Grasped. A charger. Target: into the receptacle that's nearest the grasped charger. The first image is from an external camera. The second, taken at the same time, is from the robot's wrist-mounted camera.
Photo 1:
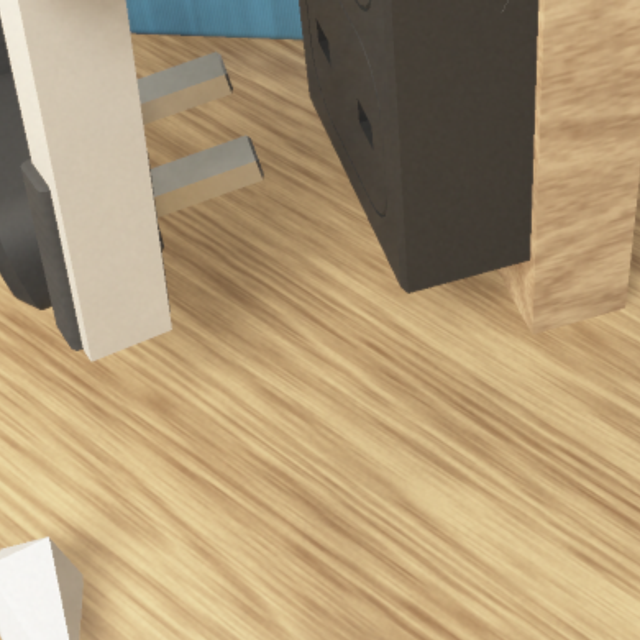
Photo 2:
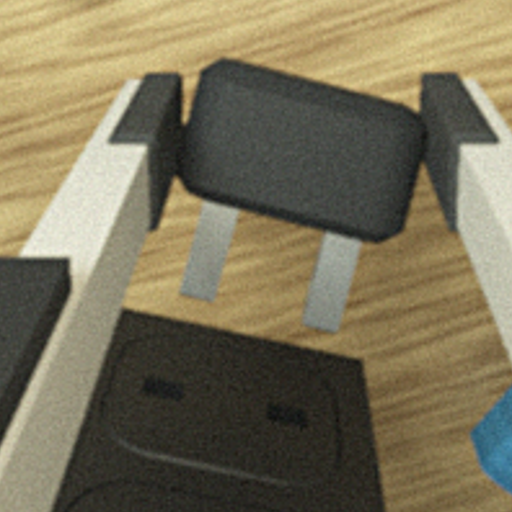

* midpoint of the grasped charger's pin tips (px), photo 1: (241, 112)
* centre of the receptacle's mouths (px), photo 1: (343, 81)
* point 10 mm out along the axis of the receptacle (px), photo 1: (281, 96)
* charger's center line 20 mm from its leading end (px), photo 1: (120, 155)
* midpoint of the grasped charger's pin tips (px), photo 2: (257, 310)
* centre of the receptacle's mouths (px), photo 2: (225, 402)
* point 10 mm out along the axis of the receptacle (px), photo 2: (237, 350)
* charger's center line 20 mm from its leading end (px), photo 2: (287, 200)
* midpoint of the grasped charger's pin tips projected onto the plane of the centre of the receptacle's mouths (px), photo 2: (237, 394)
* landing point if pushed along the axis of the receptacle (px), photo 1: (341, 88)
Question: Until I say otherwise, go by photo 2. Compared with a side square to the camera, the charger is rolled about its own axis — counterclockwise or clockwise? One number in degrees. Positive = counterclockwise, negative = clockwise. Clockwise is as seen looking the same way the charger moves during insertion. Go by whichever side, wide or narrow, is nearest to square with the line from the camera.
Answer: 6
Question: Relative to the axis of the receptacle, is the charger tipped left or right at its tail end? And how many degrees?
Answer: 1° right
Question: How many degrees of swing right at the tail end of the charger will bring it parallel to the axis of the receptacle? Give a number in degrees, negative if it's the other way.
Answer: -1
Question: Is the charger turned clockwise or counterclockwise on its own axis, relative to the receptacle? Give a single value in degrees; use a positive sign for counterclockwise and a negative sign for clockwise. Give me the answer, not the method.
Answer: 0
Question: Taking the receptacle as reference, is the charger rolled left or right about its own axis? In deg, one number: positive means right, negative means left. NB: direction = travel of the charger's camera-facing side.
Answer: 0
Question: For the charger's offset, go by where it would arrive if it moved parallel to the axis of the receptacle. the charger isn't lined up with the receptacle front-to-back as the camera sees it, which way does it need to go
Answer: forward, toward the camera
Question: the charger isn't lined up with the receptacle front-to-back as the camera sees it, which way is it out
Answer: back, away from the camera
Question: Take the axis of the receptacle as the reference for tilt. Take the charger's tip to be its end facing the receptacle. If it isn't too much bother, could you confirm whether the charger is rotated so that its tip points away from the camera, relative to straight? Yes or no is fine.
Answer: No
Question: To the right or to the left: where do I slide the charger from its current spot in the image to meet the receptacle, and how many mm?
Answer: To the left, 2 mm
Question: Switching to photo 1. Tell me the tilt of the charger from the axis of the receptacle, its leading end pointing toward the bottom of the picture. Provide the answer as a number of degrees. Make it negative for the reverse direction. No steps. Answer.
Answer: -6
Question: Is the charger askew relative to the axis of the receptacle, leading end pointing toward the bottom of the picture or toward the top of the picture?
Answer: up
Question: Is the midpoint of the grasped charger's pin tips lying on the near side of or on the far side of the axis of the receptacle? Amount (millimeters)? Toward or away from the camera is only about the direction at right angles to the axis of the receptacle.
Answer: 3 mm to the far side
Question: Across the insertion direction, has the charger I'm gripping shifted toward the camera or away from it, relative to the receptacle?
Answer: It has shifted away from the camera.
